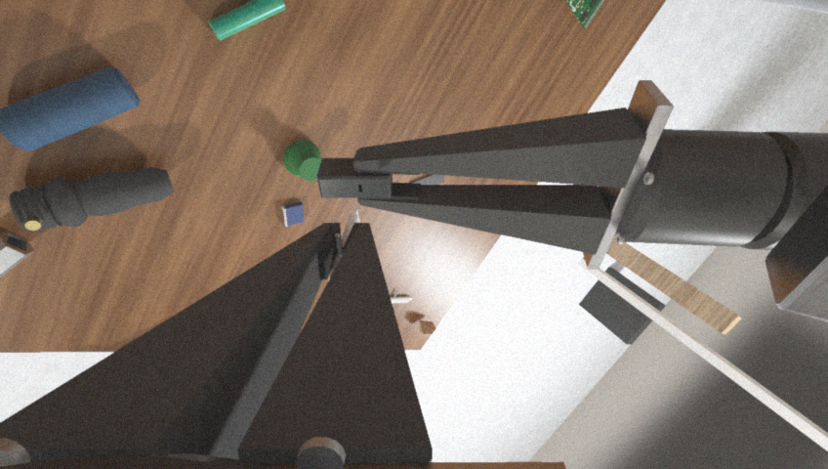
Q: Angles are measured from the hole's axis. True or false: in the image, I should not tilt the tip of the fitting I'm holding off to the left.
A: False
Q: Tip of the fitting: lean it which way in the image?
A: Left
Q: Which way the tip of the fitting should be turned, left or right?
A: It should be turned to the left.
